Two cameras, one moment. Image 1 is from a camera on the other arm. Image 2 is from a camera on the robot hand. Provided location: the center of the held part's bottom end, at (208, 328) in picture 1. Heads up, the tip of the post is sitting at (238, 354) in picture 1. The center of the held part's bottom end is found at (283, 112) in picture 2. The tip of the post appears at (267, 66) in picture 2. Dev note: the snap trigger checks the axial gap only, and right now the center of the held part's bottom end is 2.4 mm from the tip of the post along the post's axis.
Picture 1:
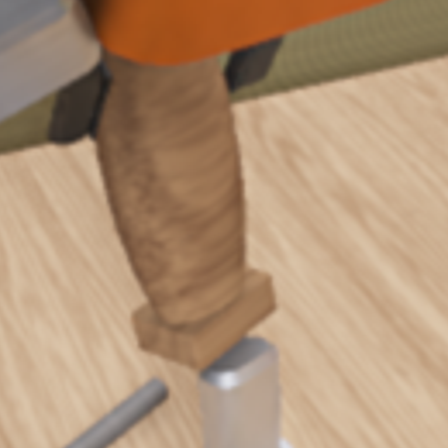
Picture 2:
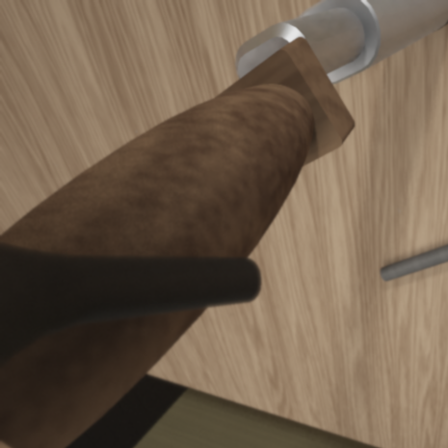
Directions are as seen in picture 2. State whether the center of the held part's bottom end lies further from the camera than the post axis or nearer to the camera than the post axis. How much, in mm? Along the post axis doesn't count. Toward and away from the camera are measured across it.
0.5 mm nearer
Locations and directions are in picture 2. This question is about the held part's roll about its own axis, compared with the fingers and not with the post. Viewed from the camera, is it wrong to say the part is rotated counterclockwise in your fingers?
No
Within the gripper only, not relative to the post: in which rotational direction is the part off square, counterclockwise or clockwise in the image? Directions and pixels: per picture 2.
Counterclockwise
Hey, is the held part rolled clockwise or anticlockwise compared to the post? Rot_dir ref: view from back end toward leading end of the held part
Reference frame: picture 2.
Anticlockwise
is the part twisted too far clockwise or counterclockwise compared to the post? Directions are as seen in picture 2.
counterclockwise
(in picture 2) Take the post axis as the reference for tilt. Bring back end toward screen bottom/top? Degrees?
Toward screen top, 7°
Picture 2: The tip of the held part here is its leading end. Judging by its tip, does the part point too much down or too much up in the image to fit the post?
up
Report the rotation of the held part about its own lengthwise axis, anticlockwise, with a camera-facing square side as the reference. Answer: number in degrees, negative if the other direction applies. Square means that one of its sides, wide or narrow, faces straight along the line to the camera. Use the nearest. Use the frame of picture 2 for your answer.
-8
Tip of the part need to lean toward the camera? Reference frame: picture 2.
Yes
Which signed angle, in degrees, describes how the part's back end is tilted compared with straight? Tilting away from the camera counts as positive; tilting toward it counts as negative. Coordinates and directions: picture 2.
-4°
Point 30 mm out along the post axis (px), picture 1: (232, 232)
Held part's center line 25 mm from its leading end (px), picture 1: (186, 227)
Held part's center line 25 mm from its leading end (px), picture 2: (221, 171)
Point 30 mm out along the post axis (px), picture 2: (157, 108)
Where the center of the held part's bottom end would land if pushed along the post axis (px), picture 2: (289, 109)
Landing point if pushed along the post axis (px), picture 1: (209, 338)
